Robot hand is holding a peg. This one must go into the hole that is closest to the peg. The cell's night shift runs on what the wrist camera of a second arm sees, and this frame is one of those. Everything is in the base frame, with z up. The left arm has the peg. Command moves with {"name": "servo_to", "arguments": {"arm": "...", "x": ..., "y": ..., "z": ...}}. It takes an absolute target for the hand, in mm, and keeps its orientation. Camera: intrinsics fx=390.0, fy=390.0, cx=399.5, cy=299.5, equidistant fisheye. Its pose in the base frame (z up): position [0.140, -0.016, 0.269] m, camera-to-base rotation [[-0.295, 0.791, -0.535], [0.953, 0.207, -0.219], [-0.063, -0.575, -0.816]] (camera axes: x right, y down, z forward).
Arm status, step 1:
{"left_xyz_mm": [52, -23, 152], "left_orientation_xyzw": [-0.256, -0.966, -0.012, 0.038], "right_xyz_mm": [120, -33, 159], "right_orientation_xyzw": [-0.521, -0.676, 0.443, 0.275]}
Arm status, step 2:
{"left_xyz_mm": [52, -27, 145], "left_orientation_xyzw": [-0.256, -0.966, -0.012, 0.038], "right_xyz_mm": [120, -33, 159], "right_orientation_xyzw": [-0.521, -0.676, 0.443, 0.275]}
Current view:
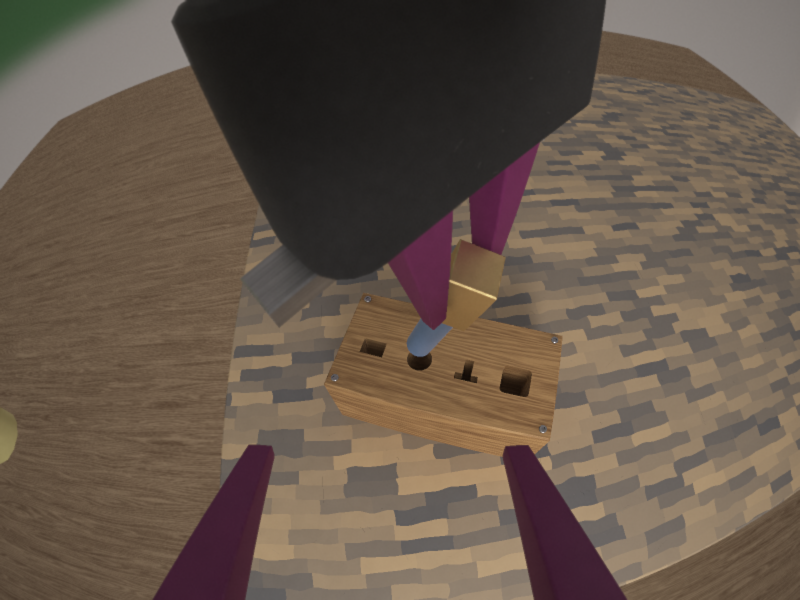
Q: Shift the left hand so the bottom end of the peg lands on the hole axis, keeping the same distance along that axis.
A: {"name": "servo_to", "arguments": {"arm": "left", "x": 52, "y": -27, "z": 145}}
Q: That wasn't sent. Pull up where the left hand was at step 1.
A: [52, -23, 152]
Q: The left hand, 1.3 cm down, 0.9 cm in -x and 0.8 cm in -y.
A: {"name": "servo_to", "arguments": {"arm": "left", "x": 43, "y": -35, "z": 132}}
